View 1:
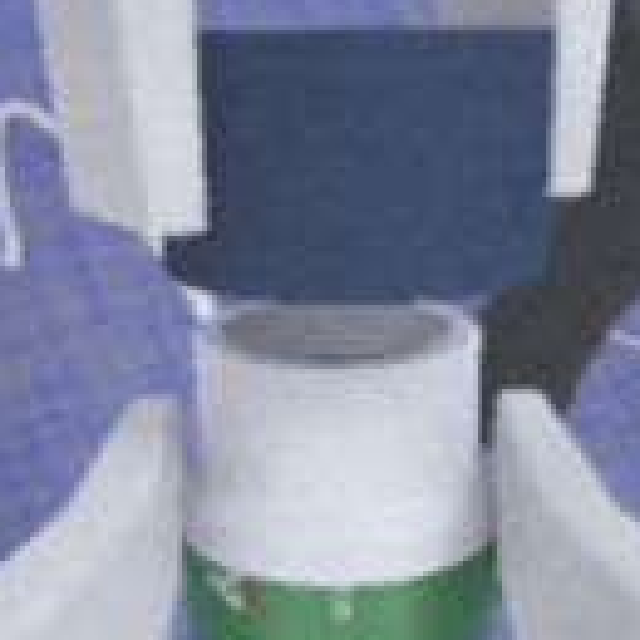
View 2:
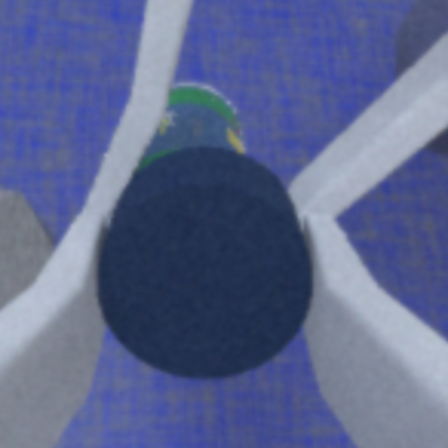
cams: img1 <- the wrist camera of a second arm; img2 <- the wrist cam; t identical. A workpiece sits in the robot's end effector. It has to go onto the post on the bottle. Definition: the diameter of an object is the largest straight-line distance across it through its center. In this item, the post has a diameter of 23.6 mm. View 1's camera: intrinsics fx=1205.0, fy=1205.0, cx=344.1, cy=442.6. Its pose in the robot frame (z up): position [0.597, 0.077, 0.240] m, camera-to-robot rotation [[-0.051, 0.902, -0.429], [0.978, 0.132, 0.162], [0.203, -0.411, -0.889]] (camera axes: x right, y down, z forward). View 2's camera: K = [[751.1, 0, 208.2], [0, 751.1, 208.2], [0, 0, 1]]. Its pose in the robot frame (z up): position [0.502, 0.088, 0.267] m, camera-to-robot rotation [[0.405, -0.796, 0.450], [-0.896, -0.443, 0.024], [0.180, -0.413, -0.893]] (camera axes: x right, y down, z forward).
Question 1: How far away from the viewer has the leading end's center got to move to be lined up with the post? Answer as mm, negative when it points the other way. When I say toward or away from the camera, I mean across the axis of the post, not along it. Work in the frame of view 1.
11.1

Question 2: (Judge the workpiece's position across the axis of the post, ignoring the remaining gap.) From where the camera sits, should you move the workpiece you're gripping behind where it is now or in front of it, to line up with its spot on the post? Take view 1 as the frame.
Behind

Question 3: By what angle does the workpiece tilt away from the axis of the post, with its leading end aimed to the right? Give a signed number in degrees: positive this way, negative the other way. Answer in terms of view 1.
0.0

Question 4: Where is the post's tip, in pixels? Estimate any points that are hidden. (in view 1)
(336,324)

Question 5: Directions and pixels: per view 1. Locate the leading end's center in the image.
(354,265)

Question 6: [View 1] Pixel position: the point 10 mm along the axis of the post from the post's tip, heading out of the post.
(334,203)

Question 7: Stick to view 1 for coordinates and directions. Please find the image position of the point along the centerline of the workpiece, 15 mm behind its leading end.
(352,47)

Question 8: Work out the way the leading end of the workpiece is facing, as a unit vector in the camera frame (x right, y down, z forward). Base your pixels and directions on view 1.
[0.01, 0.94, 0.33]

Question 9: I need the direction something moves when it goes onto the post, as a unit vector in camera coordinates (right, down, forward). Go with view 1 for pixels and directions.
[0.01, 0.94, 0.33]

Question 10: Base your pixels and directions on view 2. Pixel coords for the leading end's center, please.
(204,235)

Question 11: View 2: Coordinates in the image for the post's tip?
(177,277)

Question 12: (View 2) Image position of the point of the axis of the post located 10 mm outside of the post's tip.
(175,308)

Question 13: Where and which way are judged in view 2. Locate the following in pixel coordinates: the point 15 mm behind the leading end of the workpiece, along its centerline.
(204,283)

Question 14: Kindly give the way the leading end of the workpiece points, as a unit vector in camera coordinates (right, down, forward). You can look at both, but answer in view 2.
[0.00, -0.37, 0.93]

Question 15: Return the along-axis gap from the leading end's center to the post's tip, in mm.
7.1 mm

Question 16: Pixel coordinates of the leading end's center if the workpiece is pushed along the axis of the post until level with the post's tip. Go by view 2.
(204,217)

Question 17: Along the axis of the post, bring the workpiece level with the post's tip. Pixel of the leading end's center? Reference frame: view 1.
(355,359)

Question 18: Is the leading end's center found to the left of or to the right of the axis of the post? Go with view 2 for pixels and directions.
Right

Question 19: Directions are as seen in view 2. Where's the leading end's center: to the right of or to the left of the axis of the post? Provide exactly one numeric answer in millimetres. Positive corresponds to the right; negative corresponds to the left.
3.9
